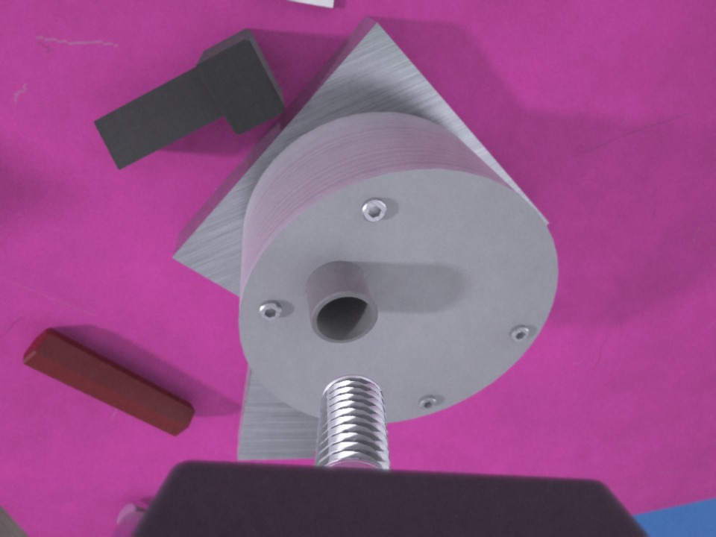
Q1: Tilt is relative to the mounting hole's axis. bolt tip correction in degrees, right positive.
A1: -8

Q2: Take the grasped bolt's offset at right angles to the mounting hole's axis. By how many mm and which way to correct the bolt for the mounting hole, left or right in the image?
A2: 2.0 mm right

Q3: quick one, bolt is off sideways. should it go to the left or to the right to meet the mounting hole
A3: to the right

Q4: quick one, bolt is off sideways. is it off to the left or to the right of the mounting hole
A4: to the left

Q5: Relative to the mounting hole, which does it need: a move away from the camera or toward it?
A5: away

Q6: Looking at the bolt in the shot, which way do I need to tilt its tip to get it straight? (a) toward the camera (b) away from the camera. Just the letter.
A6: a

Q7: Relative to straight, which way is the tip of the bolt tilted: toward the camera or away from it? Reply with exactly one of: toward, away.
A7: away

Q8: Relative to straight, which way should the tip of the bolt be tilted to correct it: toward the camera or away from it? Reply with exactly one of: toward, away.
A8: toward
